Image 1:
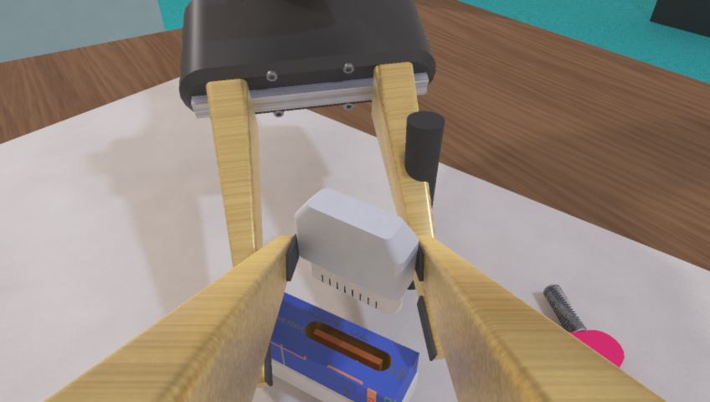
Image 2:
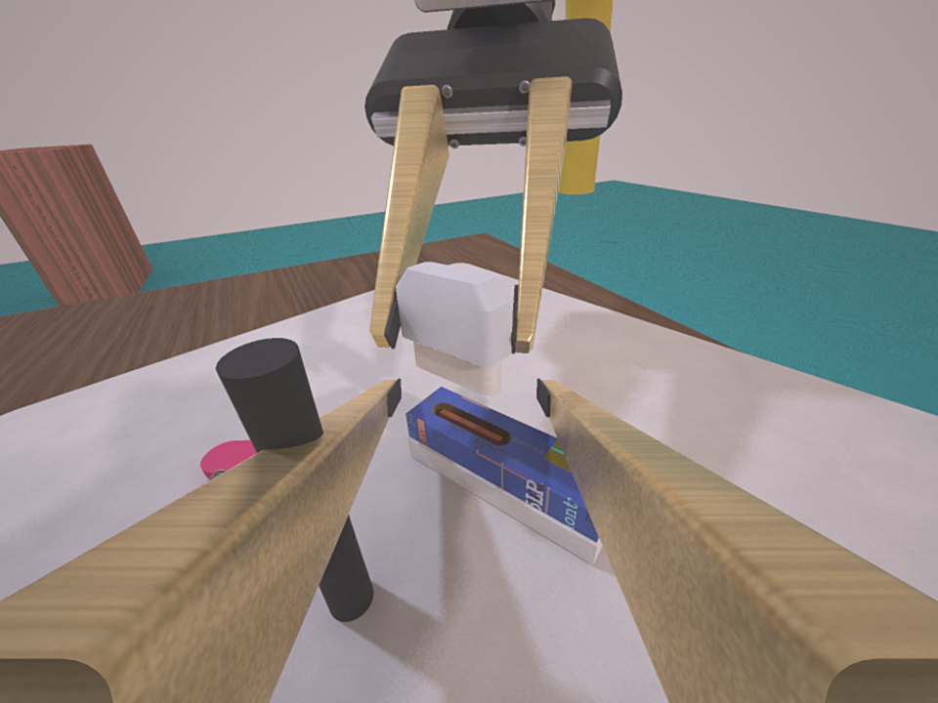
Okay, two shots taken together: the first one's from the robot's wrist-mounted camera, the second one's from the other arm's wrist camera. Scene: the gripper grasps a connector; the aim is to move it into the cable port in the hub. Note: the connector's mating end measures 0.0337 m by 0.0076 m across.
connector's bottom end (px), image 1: (354, 287)
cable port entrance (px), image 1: (346, 344)
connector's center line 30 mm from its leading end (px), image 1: (354, 222)
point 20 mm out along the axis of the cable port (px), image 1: (346, 308)
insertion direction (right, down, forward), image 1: [0.00, 0.79, 0.62]
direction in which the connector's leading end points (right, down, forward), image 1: [0.00, 0.74, 0.67]
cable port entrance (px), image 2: (469, 422)
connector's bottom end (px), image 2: (455, 375)
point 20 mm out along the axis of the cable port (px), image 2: (467, 377)
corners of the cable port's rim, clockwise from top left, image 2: (428, 411), (442, 400), (515, 434), (502, 448)
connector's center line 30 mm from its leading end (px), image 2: (450, 285)
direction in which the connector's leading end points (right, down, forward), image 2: [0.03, 0.88, 0.47]
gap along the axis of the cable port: 24.3 mm
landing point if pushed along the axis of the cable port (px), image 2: (459, 431)
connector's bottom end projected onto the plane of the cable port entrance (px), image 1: (355, 332)
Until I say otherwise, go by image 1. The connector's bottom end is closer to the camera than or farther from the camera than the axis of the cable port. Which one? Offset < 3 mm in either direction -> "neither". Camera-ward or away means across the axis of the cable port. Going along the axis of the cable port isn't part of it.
farther
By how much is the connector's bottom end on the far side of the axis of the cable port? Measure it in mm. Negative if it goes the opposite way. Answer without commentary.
4.9
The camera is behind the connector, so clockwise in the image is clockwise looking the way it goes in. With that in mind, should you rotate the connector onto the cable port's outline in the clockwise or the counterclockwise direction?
Rotate it in the counterclockwise direction.
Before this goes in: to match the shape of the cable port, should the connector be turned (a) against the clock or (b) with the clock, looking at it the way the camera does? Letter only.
a
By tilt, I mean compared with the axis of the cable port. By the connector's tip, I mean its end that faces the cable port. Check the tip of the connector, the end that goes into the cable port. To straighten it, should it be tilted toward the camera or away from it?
Toward the camera
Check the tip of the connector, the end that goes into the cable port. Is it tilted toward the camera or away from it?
Away from it
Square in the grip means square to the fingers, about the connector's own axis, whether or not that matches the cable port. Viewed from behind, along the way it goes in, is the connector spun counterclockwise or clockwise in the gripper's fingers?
clockwise
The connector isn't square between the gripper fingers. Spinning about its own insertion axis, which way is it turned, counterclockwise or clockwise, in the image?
clockwise
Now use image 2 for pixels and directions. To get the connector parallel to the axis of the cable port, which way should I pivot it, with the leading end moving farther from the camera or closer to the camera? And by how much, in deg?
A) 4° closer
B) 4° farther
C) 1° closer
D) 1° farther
B
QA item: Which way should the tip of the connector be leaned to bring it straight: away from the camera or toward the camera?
The tip should be leaned 4° away from the camera.
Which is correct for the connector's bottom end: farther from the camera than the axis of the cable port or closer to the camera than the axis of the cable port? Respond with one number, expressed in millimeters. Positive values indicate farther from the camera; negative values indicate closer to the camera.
-4.3
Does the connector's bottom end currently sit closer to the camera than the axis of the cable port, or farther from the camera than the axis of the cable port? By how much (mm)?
closer, 4.3 mm
